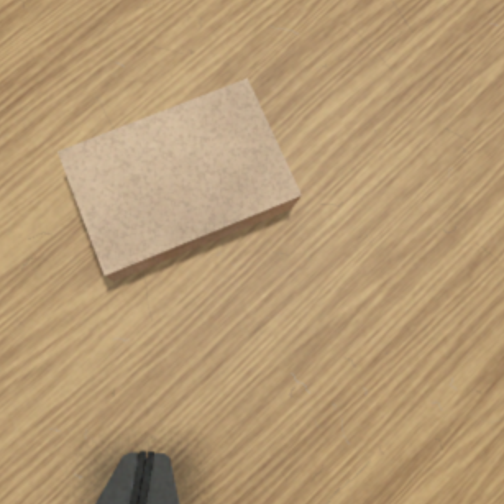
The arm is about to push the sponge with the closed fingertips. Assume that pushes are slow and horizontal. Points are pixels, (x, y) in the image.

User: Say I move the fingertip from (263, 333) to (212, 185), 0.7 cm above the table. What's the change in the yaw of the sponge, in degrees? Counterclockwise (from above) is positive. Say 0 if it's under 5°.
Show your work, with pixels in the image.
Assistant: In the image, it goes mostly up.
The center of mass is at (179, 181).
The push's line passes right of the center of mass.
Pushing up, right of the center of mass, turns it counterclockwise.
Answer: 17
